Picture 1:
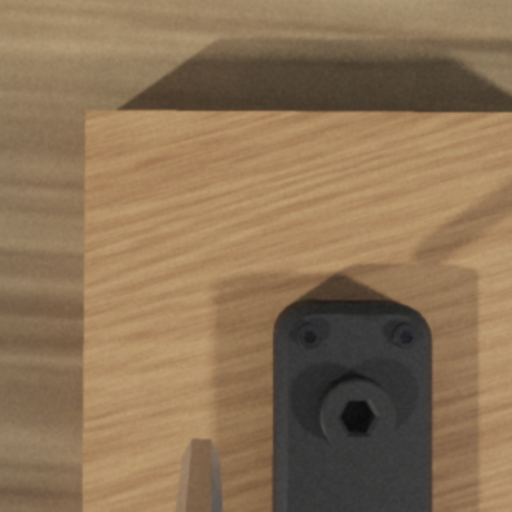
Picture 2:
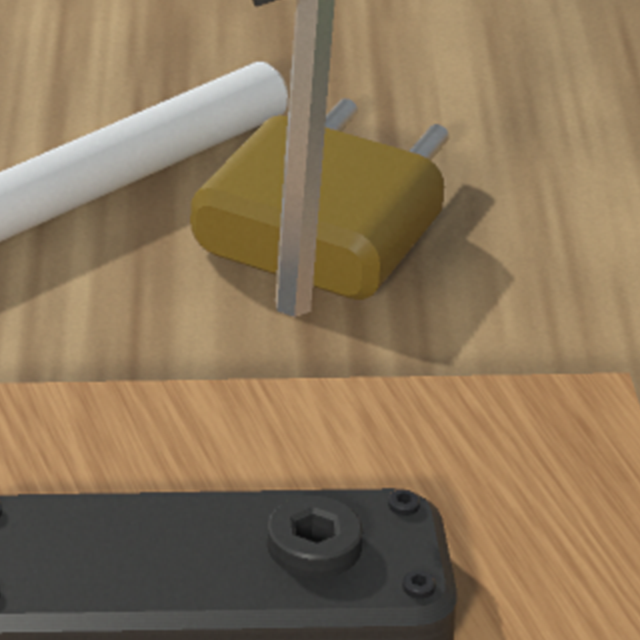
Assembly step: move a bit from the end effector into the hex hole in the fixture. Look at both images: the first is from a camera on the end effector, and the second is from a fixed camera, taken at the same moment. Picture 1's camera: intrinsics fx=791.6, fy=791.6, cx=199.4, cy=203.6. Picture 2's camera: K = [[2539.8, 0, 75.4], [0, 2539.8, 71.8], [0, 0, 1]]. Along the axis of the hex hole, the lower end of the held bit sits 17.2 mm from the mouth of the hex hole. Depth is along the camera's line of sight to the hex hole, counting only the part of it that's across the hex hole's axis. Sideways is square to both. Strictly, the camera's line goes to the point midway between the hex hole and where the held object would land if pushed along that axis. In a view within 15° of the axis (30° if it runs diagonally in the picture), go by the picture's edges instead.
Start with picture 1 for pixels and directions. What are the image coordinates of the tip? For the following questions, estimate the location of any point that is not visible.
(201, 454)
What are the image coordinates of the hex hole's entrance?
(358, 417)
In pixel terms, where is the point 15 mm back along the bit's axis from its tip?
(200, 484)
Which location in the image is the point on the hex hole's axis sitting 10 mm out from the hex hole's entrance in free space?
(371, 432)
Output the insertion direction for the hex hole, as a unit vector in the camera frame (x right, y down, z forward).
[-0.01, 0.02, 1.00]
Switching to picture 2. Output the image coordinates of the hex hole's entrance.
(315, 525)
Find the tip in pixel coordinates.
(292, 307)
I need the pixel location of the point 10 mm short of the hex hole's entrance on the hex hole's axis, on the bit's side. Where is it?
(317, 469)
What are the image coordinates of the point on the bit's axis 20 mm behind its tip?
(301, 190)
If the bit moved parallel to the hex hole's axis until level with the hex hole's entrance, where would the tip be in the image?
(289, 401)
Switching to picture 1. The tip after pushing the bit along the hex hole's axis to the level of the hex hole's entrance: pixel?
(200, 424)
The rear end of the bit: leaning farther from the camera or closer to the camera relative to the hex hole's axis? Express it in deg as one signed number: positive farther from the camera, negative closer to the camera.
-2
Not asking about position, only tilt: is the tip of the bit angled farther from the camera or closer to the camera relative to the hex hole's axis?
farther
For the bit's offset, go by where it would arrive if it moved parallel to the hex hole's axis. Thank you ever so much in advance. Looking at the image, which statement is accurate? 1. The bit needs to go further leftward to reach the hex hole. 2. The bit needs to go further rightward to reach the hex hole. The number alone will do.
2
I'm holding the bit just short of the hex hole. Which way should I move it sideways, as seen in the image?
Right.
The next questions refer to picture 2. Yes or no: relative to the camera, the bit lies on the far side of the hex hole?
Yes
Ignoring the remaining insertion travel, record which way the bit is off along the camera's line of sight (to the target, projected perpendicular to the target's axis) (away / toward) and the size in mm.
Away, 27.0 mm
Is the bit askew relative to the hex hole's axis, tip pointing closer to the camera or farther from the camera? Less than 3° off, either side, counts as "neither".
neither
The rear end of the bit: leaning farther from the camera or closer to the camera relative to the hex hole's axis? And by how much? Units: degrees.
1° farther
